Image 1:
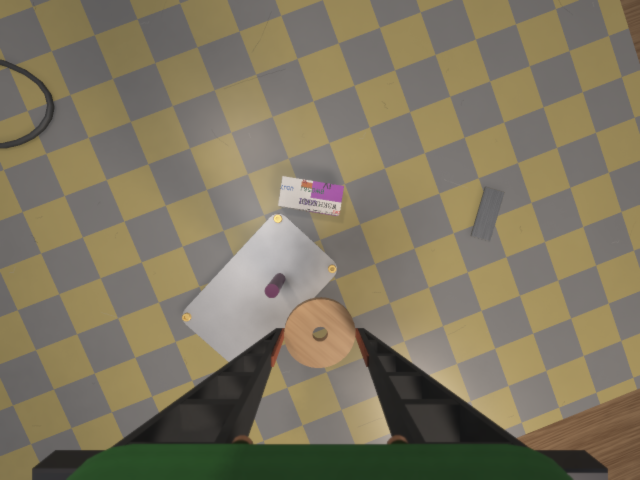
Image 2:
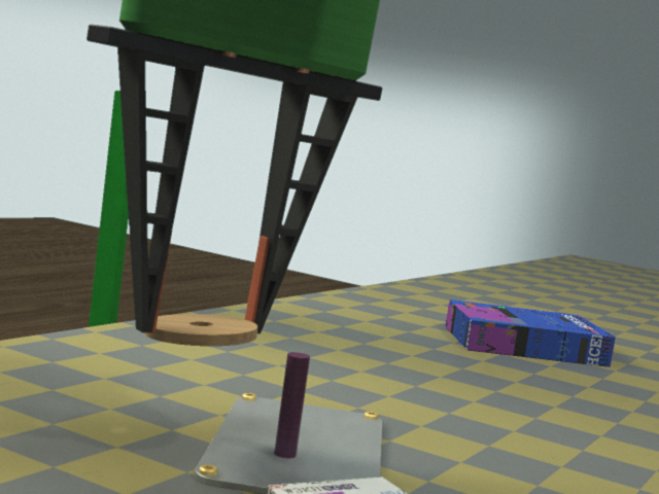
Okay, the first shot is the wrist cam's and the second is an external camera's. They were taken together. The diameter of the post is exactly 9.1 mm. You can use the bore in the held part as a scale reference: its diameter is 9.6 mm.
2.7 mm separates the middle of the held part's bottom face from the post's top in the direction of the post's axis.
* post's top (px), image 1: (271, 291)
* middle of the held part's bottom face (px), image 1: (319, 330)
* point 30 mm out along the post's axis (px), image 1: (262, 304)
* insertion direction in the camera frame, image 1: [-0.03, -0.04, 1.00]
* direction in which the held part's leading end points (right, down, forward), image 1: [-0.08, -0.11, 0.99]
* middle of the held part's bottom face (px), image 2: (200, 334)
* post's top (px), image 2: (298, 355)
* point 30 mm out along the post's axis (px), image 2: (309, 280)
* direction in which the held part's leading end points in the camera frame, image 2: [-0.06, 0.99, 0.10]
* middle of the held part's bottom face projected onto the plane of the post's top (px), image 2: (200, 341)
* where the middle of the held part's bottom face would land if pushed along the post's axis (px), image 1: (319, 329)
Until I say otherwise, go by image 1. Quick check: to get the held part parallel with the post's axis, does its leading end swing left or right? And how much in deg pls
right, 3°
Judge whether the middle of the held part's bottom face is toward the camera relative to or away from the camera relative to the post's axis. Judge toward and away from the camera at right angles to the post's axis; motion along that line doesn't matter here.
away
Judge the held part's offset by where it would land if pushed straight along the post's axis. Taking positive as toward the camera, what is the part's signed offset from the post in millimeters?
-18.5 mm
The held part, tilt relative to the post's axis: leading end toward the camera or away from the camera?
toward
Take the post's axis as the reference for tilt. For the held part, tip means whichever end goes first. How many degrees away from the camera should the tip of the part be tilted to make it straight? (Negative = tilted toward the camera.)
3°
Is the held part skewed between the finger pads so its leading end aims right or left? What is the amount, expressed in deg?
Can't tell exactly from this view: probably between 12° left and 22° right. A closer look or another angle would help.
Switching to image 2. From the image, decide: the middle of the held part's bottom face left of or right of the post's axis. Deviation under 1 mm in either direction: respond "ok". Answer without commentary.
left
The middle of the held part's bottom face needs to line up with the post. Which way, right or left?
right
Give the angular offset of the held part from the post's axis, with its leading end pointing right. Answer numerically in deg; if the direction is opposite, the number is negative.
4
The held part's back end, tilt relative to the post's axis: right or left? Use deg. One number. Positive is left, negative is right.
4
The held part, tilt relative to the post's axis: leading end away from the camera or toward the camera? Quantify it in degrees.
toward, 1°
